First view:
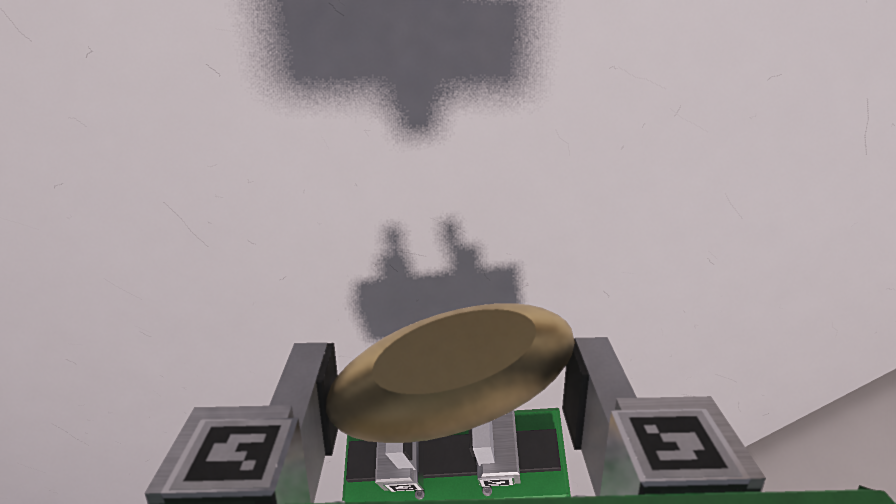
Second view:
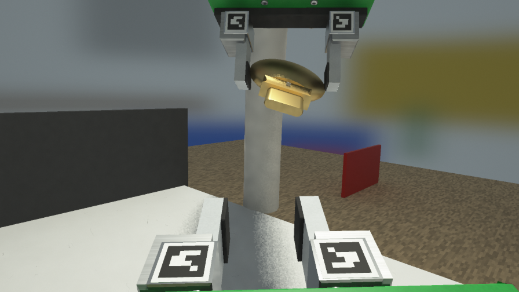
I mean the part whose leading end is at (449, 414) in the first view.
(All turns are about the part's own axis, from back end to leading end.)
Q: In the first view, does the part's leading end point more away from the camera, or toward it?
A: Away

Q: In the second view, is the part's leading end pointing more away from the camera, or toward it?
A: Toward

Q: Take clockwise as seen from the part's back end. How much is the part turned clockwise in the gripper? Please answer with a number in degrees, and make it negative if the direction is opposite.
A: -16.9

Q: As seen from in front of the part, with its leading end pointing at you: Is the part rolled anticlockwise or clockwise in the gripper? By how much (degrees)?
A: Clockwise, 16.9°

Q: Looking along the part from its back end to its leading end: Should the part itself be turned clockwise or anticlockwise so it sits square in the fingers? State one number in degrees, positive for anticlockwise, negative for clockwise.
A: -16.9

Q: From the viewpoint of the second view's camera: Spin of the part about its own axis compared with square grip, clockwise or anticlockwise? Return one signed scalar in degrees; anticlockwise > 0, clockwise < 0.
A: -16.9
